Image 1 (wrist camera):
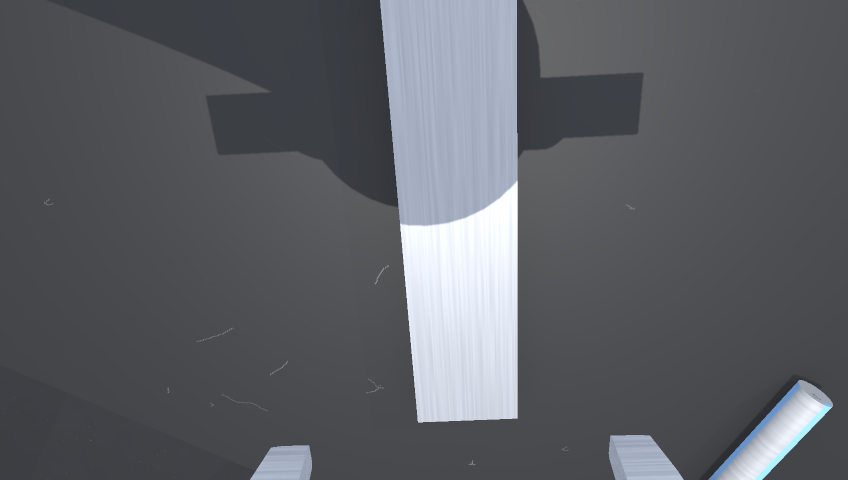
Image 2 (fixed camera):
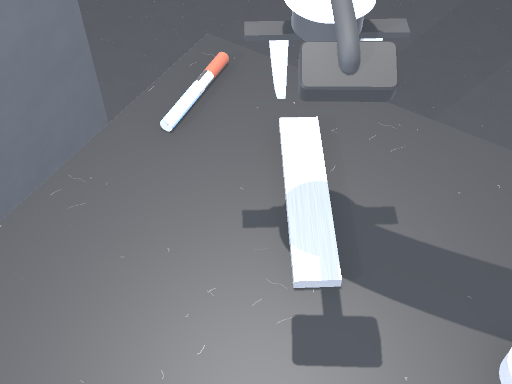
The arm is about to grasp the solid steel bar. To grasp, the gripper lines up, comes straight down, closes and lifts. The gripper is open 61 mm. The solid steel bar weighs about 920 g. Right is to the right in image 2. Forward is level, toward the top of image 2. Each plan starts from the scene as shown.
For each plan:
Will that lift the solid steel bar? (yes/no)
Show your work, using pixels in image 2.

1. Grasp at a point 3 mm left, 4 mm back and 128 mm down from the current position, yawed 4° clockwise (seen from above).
Open fingertips: (278, 190) and (336, 192)
Their height above the table: 8 mm
Way in: clear.
The fingers overlap it by 4 mm from their tips.
Width at the pads: 44 mm
Once gripped, the pads press on it about 5° from head-on.
Weight: about 920 g
Center of mass: (306, 193), 2 mm horizontally from the middle of where it's gripped
The pads can hold that.
Answer: yes

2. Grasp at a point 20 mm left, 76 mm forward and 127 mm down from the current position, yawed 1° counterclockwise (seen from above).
Open fingertips: (261, 137) and (315, 135)
Their height above the table: 9 mm
Way in: a finger hits the solid steel bar at (320, 135).
Answer: no

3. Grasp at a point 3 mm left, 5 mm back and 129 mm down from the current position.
Open fingertips: (278, 193) and (336, 192)
Their height above the table: 8 mm
Way in: clear.
The fingers overlap it by 5 mm from their tips.
Width at the pads: 43 mm
Once gripped, the pads press on it head-on.
Weight: about 920 g
Center of mass: (306, 193), 2 mm horizontally from the middle of where it's gripped
The pads can hold that.
Answer: yes

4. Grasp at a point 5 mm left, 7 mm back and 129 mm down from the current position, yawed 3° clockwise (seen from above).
Open fingertips: (276, 193) and (335, 194)
Their height above the table: 7 mm
Way in: clear.
The fingers overlap it by 5 mm from their tips.
Width at the pads: 44 mm
Once gripped, the pads press on it head-on.
Weight: about 920 g
Center of mass: (306, 193), 2 mm horizontally from the middle of where it's gripped
The pads can hold that.
Answer: yes

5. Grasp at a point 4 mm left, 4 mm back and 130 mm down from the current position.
Open fingertips: (277, 193) and (335, 192)
Their height above the table: 6 mm
Way in: clear.
The fingers overlap it by 6 mm from their tips.
Width at the pads: 43 mm
Once gripped, the pads press on it head-on.
Weight: about 920 g
Center of mass: (306, 193), 2 mm horizontally from the middle of where it's gripped
The pads can hold that.
Answer: yes

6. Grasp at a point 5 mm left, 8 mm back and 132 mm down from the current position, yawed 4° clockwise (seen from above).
Open fingertips: (276, 195) and (334, 197)
Their height above the table: 4 mm
Way in: clear.
The fingers overlap it by 8 mm from their tips.
Width at the pads: 44 mm
Once gripped, the pads press on it about 5° from head-on.
Weight: about 920 g
Center of mass: (306, 193), 3 mm horizontally from the middle of where it's gripped
The pads can hold that.
Answer: yes
